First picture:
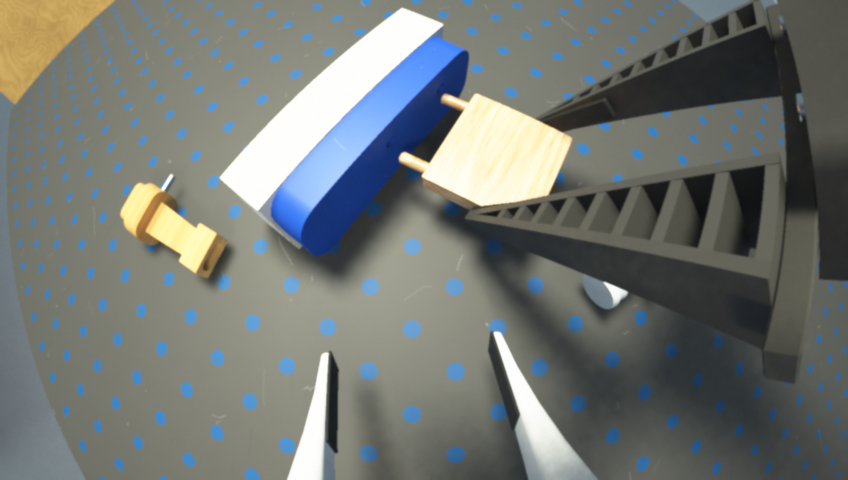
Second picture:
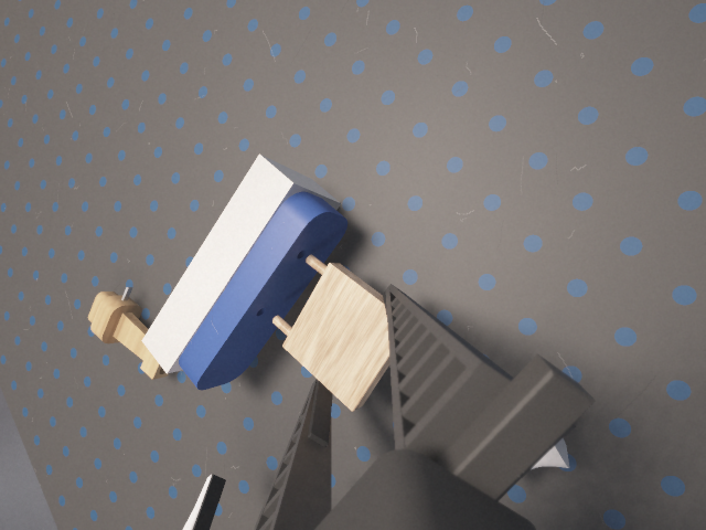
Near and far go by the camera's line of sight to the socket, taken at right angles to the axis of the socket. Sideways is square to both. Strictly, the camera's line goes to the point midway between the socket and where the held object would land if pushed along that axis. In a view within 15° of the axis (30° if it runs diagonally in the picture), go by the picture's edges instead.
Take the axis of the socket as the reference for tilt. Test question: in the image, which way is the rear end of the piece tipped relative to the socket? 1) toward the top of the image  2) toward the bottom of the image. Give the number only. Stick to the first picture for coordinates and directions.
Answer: 1
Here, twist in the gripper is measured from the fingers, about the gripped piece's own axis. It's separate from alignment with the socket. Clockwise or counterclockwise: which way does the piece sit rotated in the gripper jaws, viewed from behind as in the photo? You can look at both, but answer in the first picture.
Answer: Counterclockwise
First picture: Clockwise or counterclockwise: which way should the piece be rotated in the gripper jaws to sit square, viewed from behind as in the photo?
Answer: Clockwise
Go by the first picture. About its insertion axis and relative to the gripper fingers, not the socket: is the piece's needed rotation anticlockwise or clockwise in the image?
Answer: clockwise
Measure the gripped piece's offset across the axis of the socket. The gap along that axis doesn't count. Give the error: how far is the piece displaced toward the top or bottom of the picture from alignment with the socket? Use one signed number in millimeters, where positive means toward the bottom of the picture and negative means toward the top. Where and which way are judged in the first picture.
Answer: +3.1 mm
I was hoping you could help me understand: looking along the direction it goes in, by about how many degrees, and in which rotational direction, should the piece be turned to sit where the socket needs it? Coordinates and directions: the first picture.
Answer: 3° clockwise
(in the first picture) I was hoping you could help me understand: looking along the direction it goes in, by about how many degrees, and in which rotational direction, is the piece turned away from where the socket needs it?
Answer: 3° counterclockwise
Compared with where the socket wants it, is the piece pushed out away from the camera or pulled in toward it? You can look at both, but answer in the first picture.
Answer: Pushed out
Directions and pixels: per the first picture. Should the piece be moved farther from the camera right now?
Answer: No
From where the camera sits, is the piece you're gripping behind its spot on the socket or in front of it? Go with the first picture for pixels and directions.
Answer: Behind
